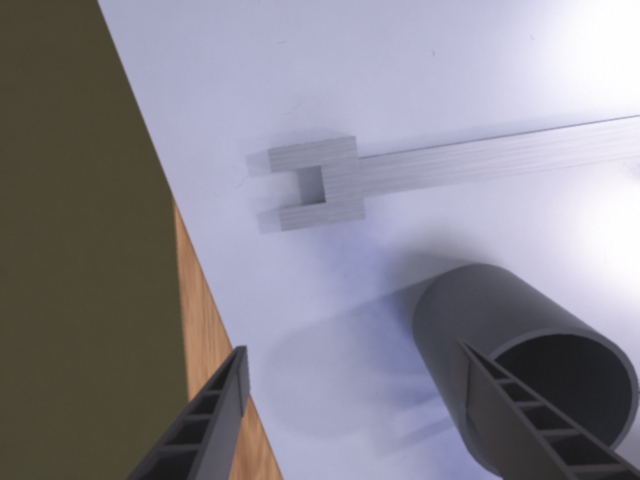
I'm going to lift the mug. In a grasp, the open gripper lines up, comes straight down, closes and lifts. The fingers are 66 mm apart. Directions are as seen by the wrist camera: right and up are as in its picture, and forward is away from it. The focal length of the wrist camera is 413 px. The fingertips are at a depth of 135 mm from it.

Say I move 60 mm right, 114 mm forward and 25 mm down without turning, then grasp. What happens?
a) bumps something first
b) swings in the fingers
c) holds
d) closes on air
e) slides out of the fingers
c
